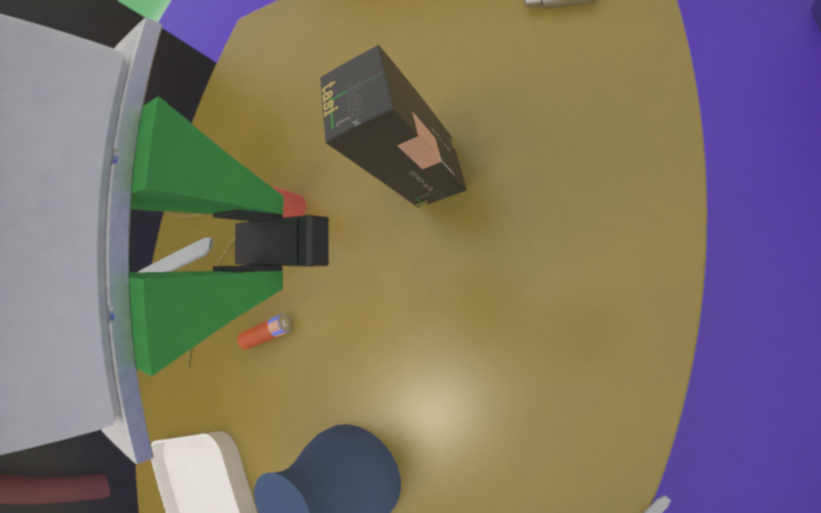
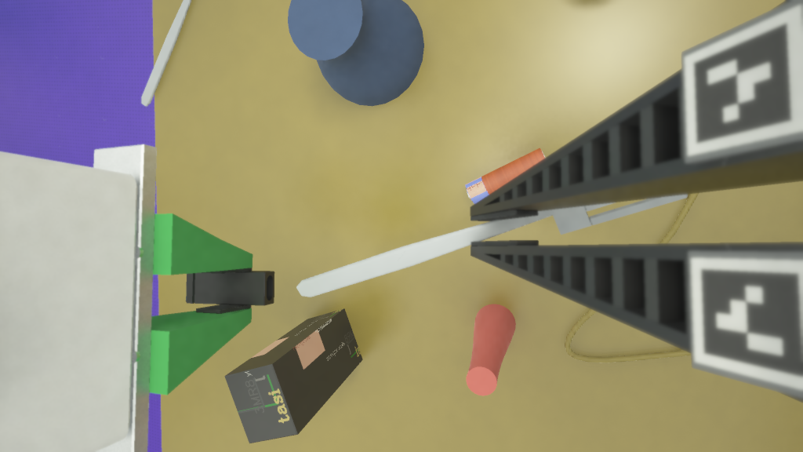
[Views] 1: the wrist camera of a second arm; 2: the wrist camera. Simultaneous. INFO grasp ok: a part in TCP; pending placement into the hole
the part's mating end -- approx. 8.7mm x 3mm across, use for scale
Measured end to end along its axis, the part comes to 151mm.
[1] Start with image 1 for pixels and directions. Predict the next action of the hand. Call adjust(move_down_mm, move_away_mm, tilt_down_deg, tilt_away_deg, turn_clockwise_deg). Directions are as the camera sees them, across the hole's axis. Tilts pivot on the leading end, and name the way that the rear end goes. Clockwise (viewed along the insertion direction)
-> adjust(0.8, 5.5, -15, 17, 27)

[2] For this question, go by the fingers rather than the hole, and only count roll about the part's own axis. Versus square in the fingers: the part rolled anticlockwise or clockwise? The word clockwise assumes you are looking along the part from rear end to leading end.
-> Anticlockwise
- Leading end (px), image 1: (211, 243)
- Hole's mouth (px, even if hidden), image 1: (244, 244)
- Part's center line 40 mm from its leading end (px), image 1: (157, 269)
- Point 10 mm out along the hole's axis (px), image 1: (231, 244)
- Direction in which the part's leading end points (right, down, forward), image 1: [0.93, -0.28, -0.24]
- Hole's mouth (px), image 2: (269, 287)
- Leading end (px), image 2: (299, 290)
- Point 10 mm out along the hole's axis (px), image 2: (289, 288)
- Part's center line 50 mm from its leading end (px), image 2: (393, 260)
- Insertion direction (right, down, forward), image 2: [-0.98, 0.01, 0.20]
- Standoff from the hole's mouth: 17.7 mm
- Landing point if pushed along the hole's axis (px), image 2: (263, 290)
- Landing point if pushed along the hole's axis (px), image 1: (232, 242)
